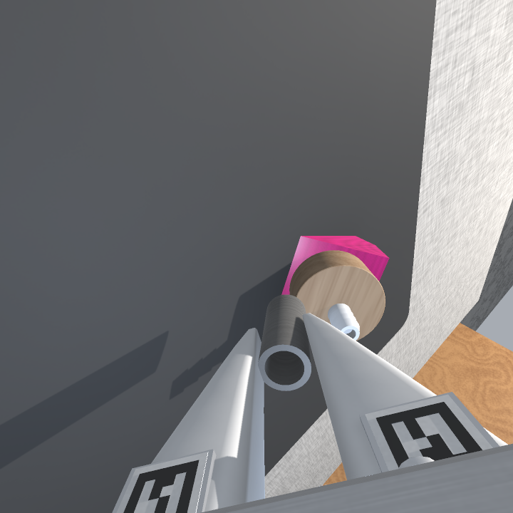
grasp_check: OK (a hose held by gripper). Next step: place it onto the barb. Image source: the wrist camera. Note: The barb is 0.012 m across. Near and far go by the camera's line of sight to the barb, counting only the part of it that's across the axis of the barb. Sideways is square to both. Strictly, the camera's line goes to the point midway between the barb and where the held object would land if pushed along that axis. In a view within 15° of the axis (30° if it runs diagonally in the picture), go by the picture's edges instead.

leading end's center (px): (286, 312)
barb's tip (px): (349, 334)
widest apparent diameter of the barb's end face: 21 px
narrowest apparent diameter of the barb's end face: 17 px
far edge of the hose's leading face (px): (292, 328)
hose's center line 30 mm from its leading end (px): (284, 351)
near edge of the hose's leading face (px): (279, 295)
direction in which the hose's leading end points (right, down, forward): [0.10, -0.28, 0.96]
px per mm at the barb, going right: 2.2
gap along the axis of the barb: 4.5 mm
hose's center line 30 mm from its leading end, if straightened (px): (294, 357)
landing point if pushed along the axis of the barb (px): (285, 306)
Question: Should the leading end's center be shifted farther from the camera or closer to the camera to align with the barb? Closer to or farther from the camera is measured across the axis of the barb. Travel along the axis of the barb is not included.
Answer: farther
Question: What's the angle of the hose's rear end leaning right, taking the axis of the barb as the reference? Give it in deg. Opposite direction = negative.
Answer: -5
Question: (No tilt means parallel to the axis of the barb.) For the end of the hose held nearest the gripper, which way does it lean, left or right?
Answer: left
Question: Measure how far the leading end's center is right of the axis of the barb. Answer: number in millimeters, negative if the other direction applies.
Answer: -23.1
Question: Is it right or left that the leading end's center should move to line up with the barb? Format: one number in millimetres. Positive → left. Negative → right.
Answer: -23.1
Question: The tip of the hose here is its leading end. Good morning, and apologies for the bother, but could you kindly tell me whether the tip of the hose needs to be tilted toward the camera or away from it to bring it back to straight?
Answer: Toward
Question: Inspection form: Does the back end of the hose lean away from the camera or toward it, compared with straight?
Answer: The back end leans 7° toward the camera.
